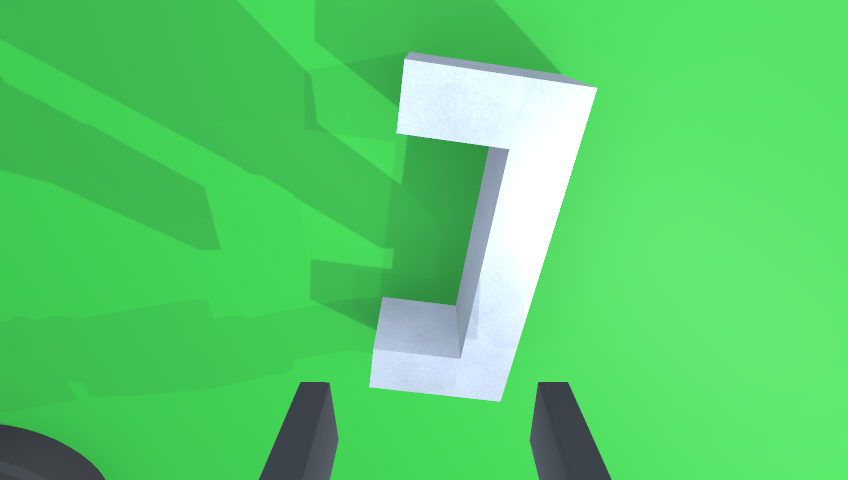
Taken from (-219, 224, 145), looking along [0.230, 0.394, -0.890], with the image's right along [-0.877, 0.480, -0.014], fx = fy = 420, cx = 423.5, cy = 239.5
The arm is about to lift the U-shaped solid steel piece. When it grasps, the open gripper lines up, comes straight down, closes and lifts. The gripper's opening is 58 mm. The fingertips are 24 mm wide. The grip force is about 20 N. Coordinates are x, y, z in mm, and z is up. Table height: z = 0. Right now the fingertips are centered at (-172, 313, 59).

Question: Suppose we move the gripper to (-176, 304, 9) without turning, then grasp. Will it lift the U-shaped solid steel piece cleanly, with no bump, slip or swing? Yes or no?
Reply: No

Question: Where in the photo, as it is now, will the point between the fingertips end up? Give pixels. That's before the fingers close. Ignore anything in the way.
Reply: (430, 288)
